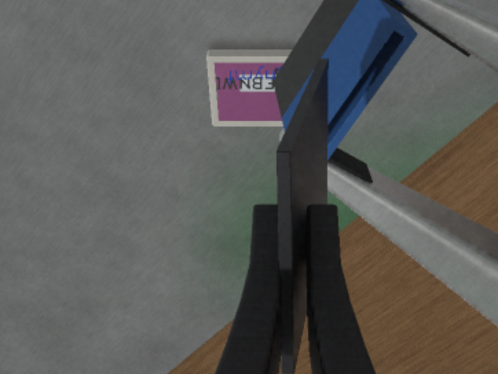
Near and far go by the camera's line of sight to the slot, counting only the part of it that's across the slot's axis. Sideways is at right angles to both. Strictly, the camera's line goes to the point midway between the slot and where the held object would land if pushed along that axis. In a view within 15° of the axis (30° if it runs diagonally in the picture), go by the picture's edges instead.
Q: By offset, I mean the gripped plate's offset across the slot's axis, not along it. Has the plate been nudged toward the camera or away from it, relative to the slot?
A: Away from it

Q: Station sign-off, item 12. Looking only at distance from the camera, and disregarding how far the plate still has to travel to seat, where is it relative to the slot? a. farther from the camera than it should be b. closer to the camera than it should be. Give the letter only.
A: a

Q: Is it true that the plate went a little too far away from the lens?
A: Yes

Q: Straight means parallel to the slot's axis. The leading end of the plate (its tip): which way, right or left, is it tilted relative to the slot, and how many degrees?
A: Right, 9°

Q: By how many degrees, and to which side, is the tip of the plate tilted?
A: 9° to the right

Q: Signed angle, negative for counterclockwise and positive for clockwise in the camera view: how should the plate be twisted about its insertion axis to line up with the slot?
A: 33°

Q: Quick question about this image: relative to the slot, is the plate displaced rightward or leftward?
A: It's displaced leftward.

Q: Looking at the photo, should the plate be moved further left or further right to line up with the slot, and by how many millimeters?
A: Further right, 12.1 mm

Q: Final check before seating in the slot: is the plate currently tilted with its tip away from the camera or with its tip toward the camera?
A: It is tilted with its tip 14° away from the camera.

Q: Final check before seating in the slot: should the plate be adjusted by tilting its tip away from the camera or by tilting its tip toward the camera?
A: It should be adjusted by tilting its tip 14° toward the camera.
